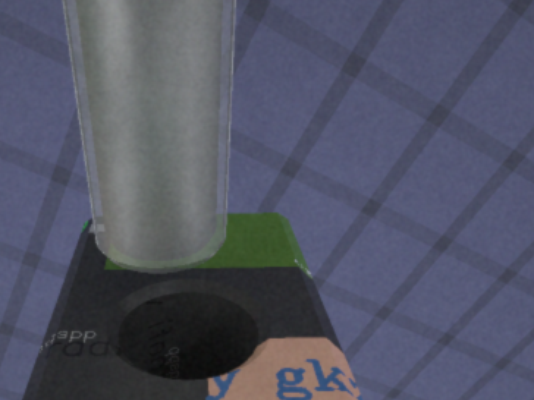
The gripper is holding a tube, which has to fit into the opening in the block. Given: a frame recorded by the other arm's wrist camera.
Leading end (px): (161, 242)
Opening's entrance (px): (188, 322)
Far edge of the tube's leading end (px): (161, 216)
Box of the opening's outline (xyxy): [117, 284, 259, 371]
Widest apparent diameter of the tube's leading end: 115 px
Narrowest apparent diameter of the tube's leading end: 56 px
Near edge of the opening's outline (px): (191, 371)
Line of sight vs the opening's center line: 53 degrees
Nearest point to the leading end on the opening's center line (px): (187, 275)
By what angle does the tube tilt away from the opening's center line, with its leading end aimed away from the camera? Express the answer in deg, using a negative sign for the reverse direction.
1
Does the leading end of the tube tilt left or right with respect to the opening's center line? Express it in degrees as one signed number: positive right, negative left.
0
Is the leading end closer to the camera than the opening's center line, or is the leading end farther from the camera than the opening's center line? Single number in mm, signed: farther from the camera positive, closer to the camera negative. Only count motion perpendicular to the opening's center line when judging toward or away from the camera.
6.7
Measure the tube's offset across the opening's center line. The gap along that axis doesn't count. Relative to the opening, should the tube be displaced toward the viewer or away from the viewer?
Toward the viewer
